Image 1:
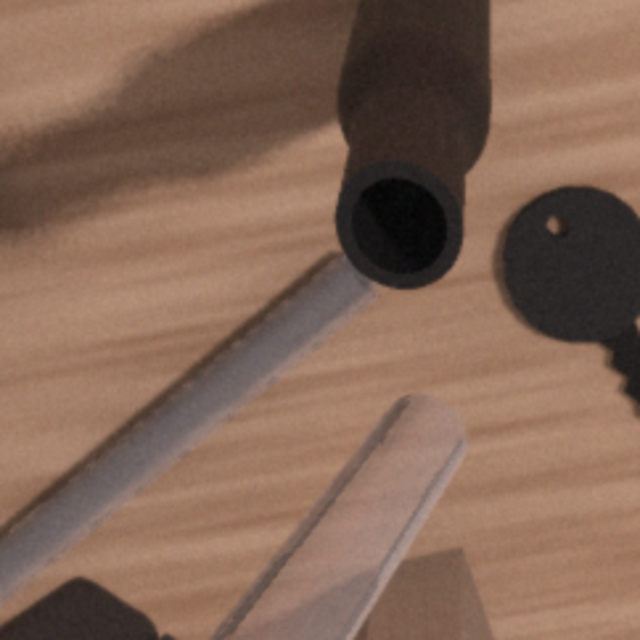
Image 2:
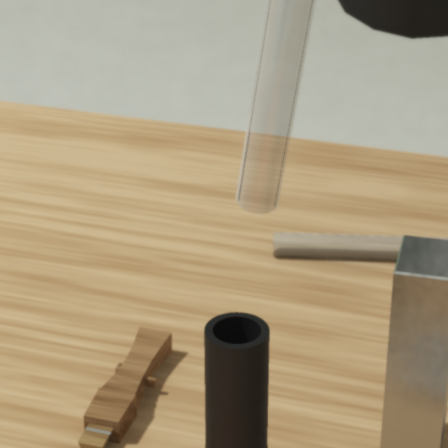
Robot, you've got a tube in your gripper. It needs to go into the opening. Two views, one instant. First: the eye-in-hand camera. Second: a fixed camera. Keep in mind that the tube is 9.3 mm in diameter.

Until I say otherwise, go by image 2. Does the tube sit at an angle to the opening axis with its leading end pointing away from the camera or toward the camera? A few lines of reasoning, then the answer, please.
If it were straight, the tube would be seen about 61° from end-on
It's seen about 52° from end-on
Its back end leans 61 - 52 = 9° toward the camera, so its leading end points away from the camera
Answer: Away
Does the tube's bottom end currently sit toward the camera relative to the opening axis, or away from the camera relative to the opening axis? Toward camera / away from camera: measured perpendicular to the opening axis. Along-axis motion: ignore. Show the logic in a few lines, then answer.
Image 2: leading end at [256, 200], opening at [236, 330]
Image 1: leading end at [424, 436], opening at [399, 226]
Let g be the gap along the axis, d the offset away from image 2's camera, and s the offset to the right in image 2
s ≈ 4.1 mm
In image 2 it looks 28.3 mm out along the axis: 0.83 g + 0.56 d = 28.3
In image 1 it looks 5.3 mm across the axis (right is positive): 0.62 d - 0.78 s = 5.3
Solving: g = 24.8 mm, d = 13.7 mm
Answer: Away
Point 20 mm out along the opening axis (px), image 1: [392, 289]
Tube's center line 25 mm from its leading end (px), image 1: [366, 520]
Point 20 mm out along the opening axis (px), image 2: [237, 252]
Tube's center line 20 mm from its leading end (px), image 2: [269, 125]
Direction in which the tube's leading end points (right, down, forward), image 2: [-0.09, 0.74, 0.66]
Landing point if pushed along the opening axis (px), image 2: [255, 296]
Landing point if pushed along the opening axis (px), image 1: [430, 348]
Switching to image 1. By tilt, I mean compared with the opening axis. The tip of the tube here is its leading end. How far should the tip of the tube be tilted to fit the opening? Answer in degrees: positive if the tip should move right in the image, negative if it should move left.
-11°
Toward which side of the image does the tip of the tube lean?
Right
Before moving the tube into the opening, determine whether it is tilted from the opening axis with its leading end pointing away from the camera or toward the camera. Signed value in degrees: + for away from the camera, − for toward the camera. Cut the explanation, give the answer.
4
